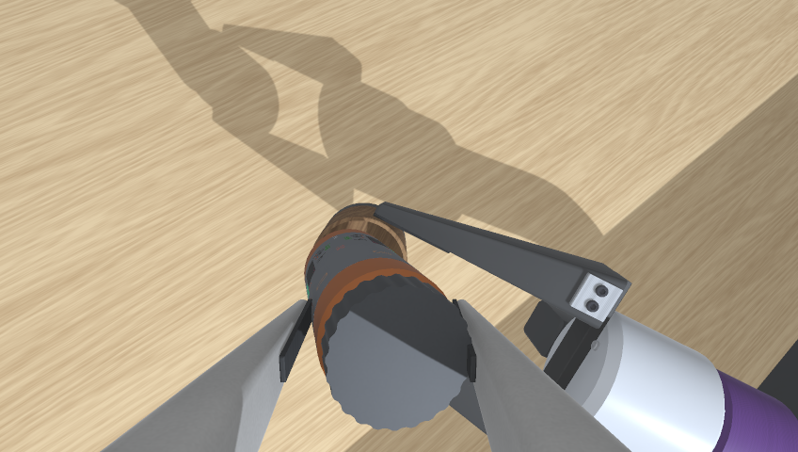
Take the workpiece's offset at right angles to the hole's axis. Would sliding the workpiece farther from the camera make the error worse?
Yes

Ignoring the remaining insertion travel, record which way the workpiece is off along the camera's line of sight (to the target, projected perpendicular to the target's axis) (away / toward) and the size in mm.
Away, 2.1 mm

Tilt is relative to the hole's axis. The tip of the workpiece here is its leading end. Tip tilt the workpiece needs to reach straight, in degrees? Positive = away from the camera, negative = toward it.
-9°

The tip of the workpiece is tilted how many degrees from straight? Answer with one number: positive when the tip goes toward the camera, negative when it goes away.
-9°

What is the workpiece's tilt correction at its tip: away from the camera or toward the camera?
The tip needs 9° toward the camera.

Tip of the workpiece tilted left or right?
Left

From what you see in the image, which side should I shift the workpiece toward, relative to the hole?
The right
